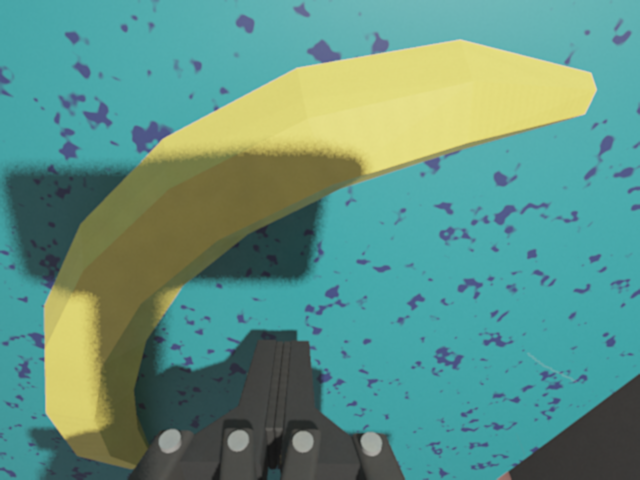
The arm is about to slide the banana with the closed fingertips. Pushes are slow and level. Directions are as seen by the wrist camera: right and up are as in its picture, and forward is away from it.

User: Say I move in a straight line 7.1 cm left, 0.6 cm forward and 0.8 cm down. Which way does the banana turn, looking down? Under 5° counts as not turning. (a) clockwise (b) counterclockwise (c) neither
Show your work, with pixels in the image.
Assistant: The push goes from (284, 361) to (63, 380).
In the image, it goes mostly left.
The center of mass is at (178, 280). Projected to the push's height, it's at (176, 284).
The push's line passes below the center of mass.
Pushing left, below the center of mass, turns it clockwise.
Answer: a

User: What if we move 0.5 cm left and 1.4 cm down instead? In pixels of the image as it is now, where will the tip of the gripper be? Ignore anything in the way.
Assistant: (266, 406)

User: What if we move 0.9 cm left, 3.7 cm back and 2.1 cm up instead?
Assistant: (229, 312)
